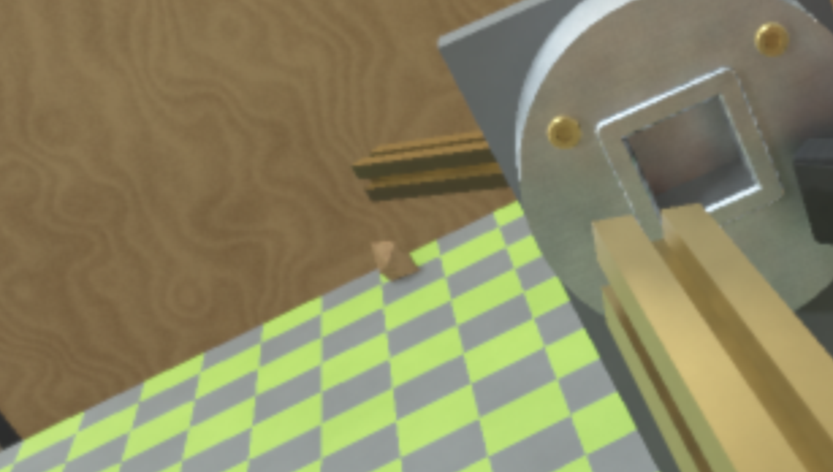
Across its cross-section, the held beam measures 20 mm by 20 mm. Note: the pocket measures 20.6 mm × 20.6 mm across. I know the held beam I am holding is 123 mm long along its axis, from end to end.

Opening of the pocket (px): (692, 163)
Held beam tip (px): (652, 263)
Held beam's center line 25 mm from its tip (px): (684, 312)
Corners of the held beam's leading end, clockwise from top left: (591, 221), (699, 203), (710, 303), (606, 323)
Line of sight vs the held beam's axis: 23°
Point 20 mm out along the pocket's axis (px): (707, 194)
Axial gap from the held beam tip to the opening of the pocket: 30.2 mm
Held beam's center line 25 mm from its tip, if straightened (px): (670, 318)
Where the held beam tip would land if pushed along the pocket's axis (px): (635, 209)
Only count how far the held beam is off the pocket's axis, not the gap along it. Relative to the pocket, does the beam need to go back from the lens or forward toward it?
Forward toward the lens, 4.7 mm.
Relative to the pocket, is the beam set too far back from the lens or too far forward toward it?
Too far back from the lens, 4.7 mm.
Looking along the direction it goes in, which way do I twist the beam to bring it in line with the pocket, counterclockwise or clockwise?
Twist it 17° counterclockwise.
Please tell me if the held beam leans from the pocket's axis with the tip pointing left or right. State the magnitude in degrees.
6° left
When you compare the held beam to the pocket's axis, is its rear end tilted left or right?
Right
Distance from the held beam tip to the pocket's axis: 15.0 mm
